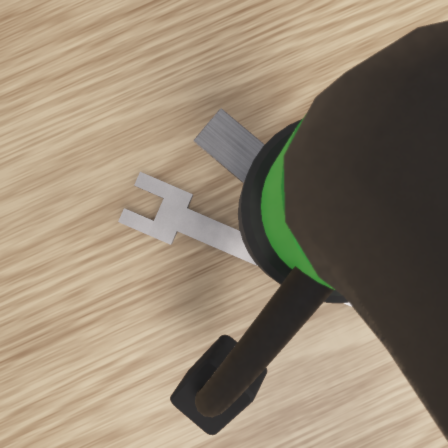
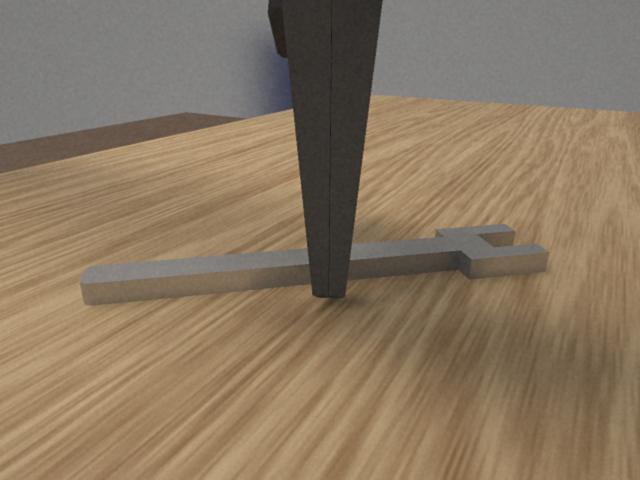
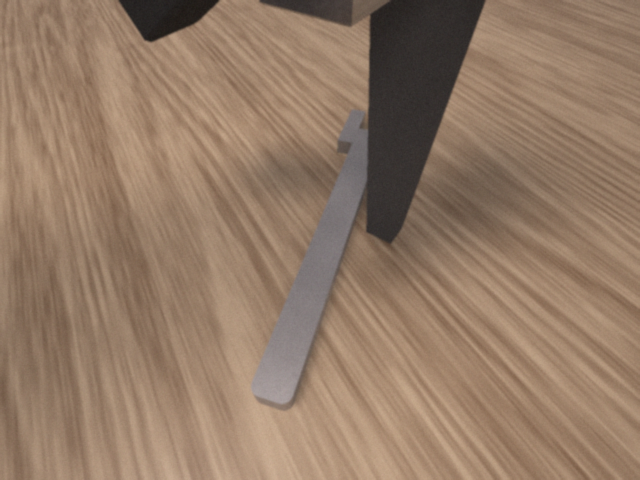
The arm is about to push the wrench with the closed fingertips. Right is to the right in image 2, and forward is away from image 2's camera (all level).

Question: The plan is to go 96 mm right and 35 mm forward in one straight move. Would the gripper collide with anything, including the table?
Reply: Yes
